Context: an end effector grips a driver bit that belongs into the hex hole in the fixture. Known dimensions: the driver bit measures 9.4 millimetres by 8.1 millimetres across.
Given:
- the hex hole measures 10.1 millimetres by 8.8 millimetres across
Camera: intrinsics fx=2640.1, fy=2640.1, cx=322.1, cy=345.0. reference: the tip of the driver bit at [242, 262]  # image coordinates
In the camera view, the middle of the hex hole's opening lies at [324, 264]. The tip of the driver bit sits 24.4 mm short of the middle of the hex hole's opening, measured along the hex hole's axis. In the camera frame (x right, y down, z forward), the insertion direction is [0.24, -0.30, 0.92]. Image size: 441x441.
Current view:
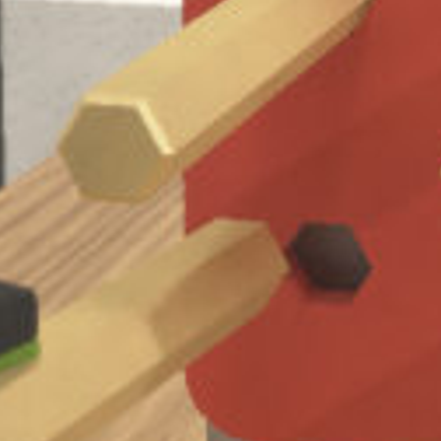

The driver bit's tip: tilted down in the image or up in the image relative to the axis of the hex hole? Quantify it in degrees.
5 degrees down
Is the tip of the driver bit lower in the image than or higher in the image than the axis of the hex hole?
higher
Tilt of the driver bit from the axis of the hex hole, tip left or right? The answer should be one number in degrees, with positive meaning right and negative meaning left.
1
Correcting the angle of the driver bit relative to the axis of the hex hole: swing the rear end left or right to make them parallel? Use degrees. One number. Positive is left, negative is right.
-1
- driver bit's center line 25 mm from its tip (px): [160, 316]
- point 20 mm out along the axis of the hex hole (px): [274, 321]
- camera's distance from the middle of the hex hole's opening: 27.0 cm
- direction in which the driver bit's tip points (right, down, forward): [0.25, -0.21, 0.95]
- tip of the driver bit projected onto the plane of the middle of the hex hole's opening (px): [306, 197]
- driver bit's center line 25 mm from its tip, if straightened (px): [163, 342]
